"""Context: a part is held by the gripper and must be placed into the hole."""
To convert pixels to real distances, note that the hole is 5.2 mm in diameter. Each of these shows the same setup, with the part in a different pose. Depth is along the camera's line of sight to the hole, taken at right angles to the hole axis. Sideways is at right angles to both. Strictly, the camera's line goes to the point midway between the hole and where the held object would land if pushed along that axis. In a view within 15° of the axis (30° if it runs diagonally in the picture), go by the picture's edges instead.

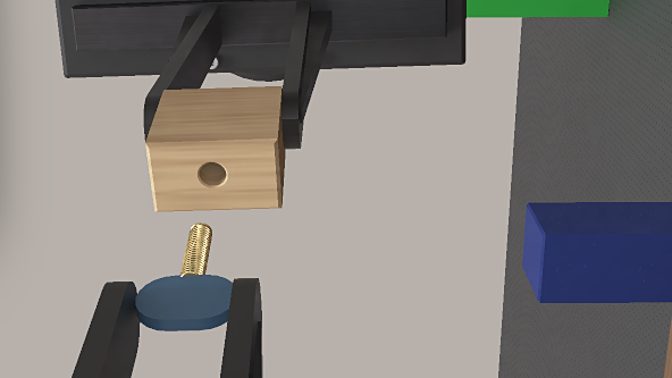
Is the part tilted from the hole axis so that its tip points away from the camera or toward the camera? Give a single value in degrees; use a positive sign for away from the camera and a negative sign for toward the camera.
0
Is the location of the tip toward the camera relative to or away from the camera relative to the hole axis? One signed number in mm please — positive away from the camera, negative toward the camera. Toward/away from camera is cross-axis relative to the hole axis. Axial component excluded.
0.0
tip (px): [201, 231]

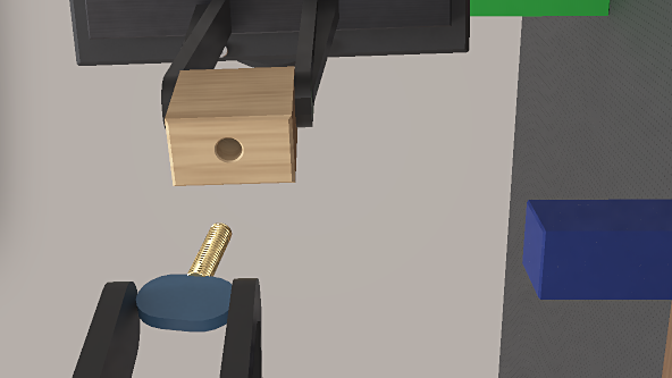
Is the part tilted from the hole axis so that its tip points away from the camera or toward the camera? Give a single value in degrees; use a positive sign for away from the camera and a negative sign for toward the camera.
-2
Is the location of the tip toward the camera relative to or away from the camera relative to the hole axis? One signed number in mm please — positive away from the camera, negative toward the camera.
0.3
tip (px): [221, 231]

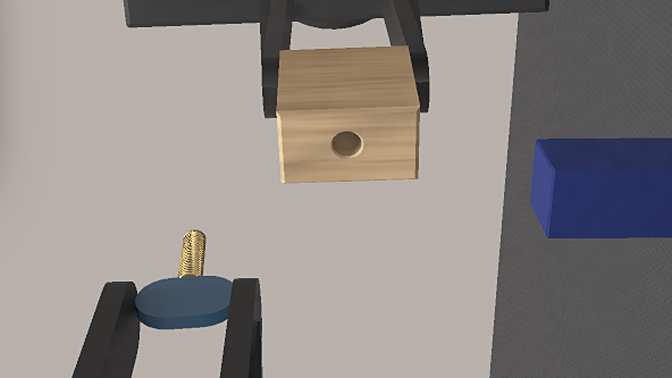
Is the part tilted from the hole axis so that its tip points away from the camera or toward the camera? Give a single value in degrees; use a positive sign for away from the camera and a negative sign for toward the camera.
9
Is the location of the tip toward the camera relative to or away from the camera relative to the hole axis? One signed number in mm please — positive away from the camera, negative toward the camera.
13.3
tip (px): [194, 239]

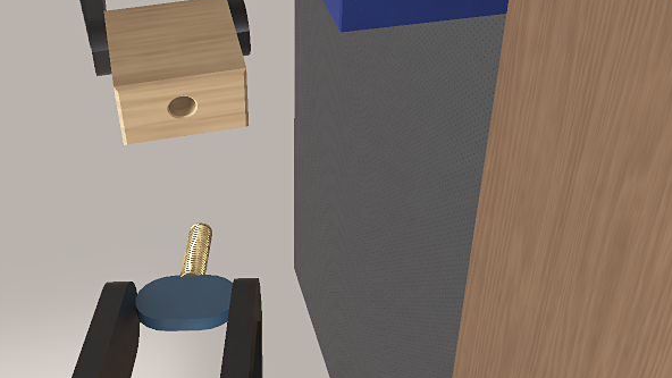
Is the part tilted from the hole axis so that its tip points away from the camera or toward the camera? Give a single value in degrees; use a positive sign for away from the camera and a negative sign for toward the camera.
18
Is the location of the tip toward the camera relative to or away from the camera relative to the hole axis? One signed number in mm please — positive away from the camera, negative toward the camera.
2.6
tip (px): [201, 231]

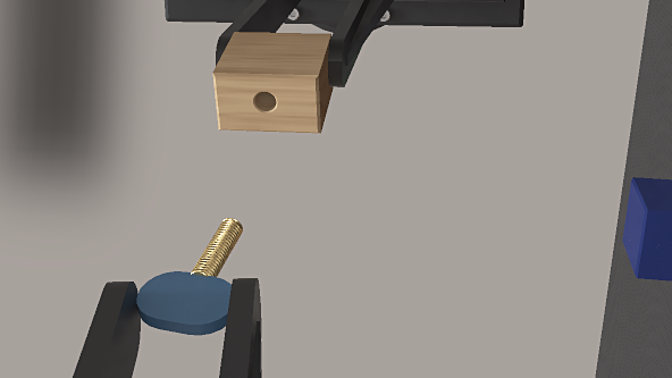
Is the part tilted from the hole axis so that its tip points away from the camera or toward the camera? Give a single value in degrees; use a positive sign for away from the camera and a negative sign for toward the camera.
-5
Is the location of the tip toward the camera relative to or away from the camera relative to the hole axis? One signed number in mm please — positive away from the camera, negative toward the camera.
-11.3
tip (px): [232, 226]

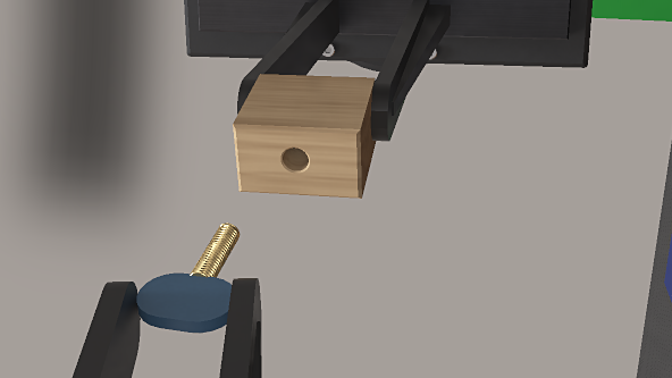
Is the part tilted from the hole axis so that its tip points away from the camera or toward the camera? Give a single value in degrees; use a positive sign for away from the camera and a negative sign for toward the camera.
-2
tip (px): [229, 232]

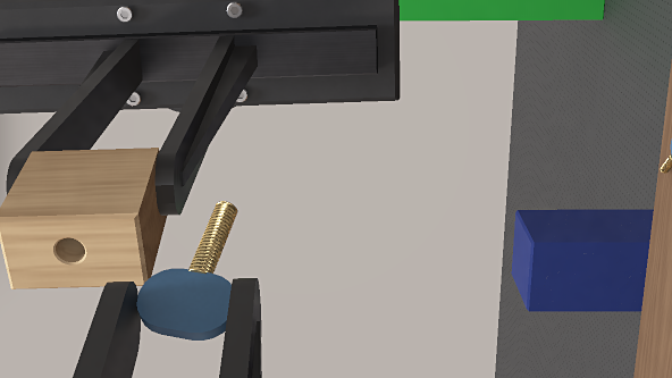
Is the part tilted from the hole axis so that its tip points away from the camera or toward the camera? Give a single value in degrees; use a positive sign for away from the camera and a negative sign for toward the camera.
-22
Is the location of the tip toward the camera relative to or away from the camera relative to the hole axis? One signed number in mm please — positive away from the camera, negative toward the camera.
-18.1
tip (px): [226, 208]

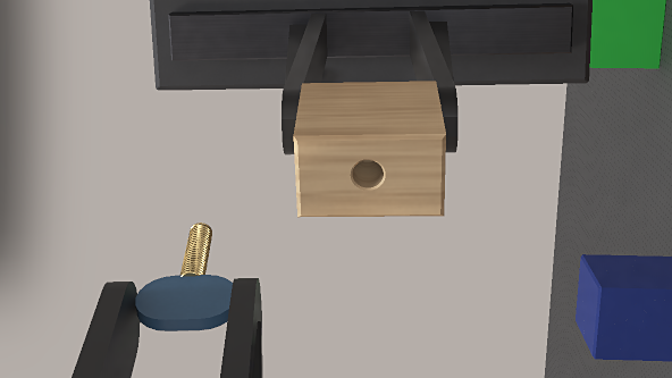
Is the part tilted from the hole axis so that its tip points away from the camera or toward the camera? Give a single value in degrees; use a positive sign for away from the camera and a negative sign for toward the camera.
-3
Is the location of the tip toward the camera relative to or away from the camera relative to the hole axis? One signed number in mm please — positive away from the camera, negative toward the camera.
15.3
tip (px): [201, 231]
